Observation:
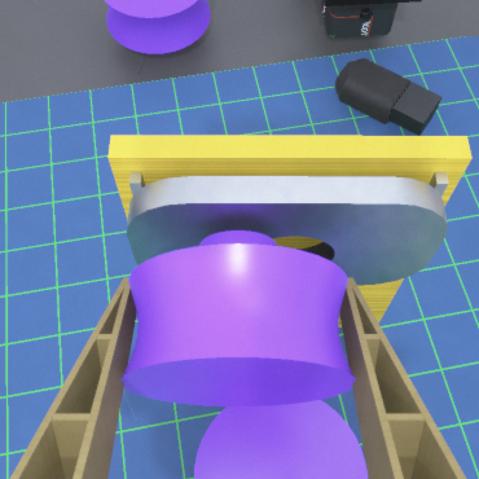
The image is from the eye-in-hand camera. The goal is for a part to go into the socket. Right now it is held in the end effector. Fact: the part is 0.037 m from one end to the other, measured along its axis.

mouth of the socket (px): [291, 255]
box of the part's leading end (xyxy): [200, 230, 276, 260]
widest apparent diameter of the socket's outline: 86 px
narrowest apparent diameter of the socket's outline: 37 px
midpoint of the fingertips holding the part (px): [238, 295]
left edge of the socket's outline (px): [248, 256]
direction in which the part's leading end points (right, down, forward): [0.00, -0.88, 0.47]
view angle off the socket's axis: 64.9°
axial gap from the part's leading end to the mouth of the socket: 2.7 mm
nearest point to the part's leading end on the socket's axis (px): [291, 264]
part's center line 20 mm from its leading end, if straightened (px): [238, 316]
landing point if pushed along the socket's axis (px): [238, 237]
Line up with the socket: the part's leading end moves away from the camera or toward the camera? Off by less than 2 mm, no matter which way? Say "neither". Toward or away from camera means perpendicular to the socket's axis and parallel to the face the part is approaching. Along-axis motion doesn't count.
away
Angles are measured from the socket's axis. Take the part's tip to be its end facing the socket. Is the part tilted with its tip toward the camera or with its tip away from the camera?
It's tilted 2.6° with its tip toward the camera.
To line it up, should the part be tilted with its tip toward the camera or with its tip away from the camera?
Tilt it 2.6° with its tip away from the camera.
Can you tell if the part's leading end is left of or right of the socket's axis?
left
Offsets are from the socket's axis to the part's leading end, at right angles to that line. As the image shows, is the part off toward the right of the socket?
No
